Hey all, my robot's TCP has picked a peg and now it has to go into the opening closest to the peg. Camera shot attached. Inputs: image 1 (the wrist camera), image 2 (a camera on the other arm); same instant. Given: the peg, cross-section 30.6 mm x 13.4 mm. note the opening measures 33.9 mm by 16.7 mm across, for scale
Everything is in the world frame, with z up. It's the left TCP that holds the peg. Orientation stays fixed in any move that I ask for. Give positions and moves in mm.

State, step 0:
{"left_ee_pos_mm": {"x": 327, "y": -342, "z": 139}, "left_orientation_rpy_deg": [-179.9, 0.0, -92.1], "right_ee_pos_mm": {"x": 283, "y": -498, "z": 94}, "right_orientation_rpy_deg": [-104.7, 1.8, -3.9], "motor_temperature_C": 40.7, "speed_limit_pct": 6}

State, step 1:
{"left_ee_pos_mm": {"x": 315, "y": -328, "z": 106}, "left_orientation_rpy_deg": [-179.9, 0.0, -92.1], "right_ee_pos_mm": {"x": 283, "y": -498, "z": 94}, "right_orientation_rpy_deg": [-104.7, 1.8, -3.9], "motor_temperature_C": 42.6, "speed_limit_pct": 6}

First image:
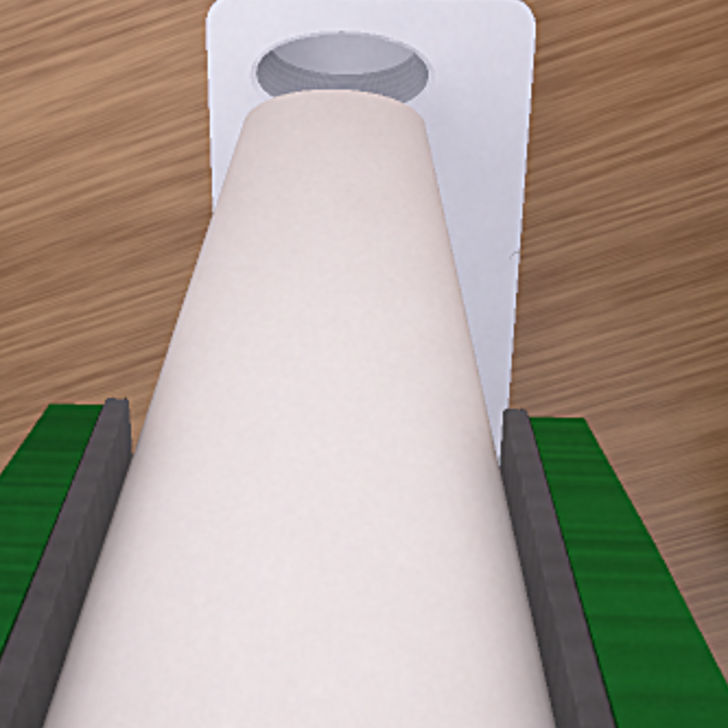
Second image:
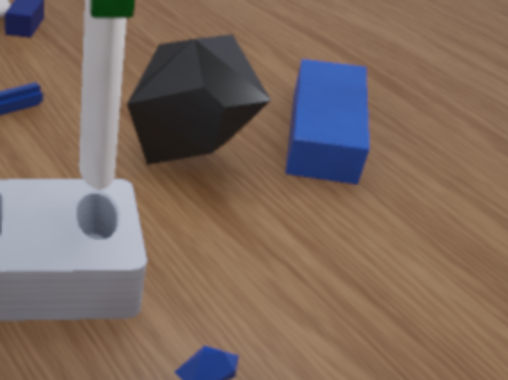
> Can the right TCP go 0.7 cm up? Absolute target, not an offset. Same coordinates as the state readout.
{"x": 283, "y": -498, "z": 101}
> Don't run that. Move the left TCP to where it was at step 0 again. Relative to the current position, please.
{"x": 12, "y": -14, "z": 33}
